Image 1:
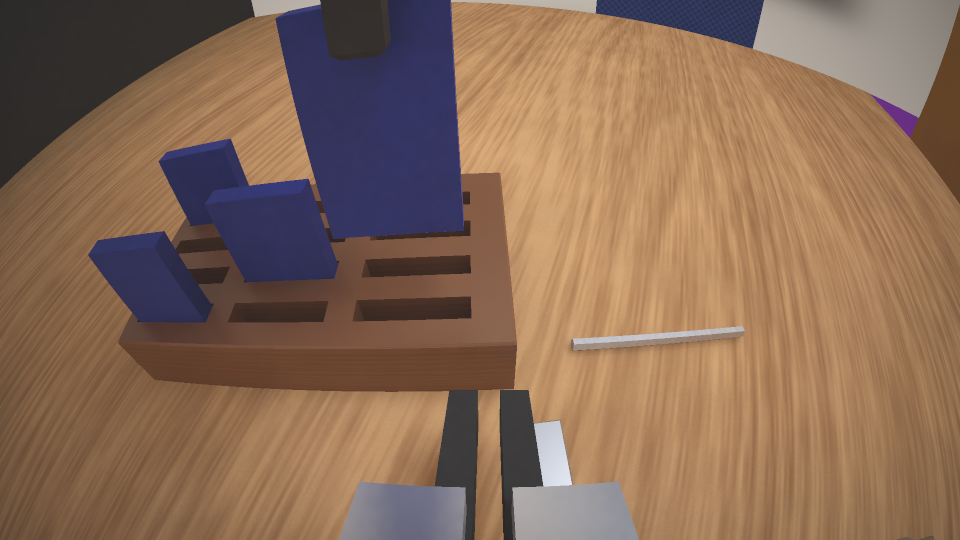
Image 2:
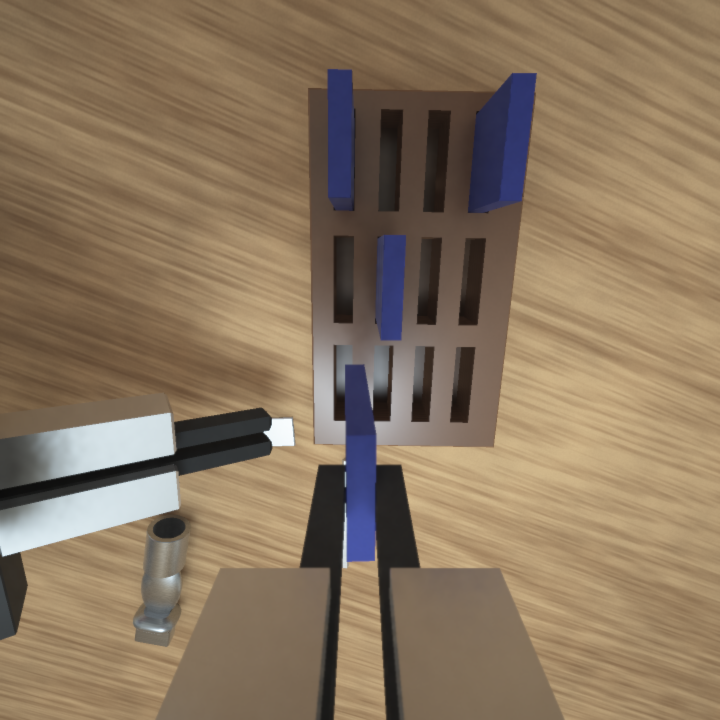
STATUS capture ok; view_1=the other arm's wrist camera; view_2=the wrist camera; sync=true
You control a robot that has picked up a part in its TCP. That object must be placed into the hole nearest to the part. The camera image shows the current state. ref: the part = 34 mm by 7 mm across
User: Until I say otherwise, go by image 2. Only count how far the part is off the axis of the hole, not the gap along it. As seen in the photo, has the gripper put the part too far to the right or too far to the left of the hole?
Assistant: It has put it too far to the right.
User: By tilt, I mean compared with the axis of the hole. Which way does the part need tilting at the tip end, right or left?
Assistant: Right
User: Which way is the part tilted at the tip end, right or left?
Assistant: Left
